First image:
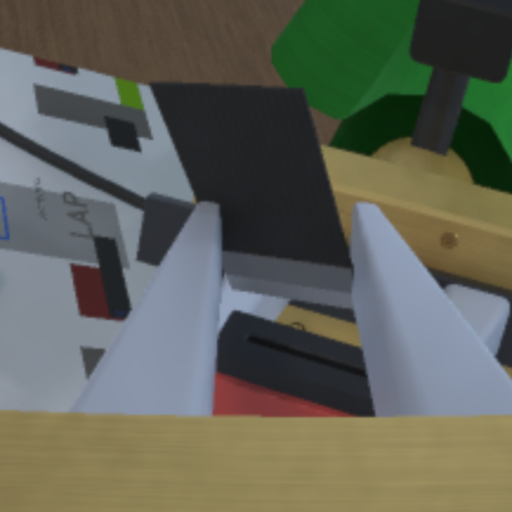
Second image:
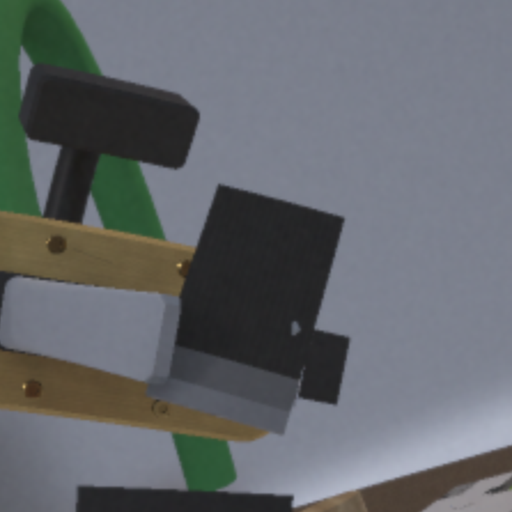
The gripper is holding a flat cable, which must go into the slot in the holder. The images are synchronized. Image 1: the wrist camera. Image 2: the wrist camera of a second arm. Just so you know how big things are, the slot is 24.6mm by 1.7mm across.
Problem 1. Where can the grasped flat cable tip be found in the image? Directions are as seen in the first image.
(295, 297)

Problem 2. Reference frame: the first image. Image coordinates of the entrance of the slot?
(312, 356)

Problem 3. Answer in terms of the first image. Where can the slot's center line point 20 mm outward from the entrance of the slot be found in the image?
(327, 267)

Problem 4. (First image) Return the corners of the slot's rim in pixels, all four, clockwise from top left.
(249, 333), (380, 373), (378, 380), (245, 339)

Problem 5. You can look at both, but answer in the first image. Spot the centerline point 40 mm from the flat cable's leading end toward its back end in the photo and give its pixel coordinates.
(231, 111)

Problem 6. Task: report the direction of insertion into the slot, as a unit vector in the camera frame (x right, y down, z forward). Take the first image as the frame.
[-0.05, 0.80, 0.60]

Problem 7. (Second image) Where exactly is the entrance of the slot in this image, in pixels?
(184, 490)

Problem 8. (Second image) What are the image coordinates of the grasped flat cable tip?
(214, 414)

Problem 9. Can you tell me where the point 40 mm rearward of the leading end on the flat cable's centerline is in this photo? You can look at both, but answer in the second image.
(275, 220)

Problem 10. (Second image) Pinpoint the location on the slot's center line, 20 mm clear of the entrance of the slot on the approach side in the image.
(189, 370)

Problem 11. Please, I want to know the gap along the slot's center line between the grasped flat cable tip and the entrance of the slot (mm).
12.9 mm

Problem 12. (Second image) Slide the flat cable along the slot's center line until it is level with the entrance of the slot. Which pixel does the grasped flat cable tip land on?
(211, 491)

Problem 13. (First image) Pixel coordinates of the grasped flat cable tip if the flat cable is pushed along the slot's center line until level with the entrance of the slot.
(287, 352)

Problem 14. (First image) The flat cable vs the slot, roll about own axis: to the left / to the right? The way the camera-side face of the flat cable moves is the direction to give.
Left

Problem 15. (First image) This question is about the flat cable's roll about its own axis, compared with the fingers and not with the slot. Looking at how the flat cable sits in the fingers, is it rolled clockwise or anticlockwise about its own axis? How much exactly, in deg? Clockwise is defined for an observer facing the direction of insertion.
Clockwise, 23°

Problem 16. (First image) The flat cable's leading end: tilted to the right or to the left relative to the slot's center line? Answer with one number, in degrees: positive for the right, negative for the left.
18

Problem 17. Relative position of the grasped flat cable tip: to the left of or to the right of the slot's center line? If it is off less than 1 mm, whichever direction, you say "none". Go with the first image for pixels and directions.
Left

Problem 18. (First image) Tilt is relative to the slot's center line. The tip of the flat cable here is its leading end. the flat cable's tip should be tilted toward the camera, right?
yes

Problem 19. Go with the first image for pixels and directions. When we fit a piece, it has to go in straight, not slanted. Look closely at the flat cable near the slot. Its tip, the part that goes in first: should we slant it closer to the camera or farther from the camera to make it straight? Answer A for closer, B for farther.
A
